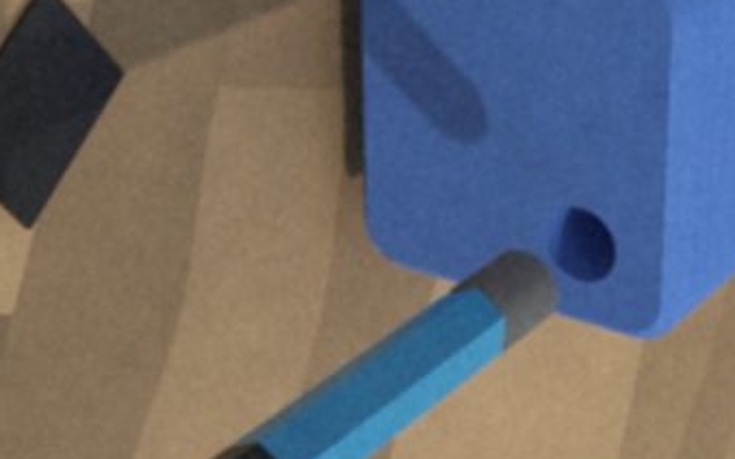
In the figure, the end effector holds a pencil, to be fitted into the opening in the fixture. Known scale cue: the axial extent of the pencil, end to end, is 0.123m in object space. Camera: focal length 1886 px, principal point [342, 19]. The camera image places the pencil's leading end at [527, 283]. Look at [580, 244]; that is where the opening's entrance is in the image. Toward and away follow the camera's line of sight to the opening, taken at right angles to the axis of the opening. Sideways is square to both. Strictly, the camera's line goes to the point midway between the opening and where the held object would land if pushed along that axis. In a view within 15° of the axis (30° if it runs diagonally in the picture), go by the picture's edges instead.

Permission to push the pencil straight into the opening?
Yes. It's lined up and straight, so guide it straight in.
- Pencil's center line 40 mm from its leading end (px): [332, 428]
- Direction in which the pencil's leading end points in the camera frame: [0.59, -0.27, 0.76]
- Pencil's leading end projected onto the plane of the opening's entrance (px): [580, 245]
